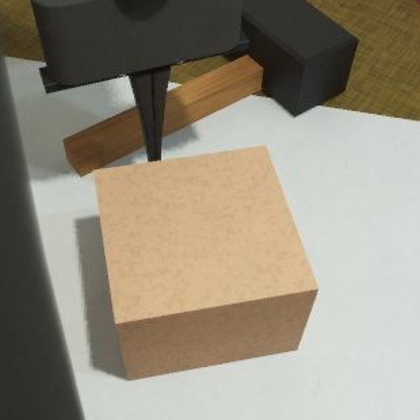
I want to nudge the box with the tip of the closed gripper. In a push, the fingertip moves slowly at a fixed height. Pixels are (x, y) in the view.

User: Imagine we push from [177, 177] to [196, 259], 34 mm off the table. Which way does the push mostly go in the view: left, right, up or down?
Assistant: down

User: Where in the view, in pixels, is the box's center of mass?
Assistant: [197, 262]

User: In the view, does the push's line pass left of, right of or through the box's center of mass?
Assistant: Through it

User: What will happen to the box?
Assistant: It slides along with almost no turn.
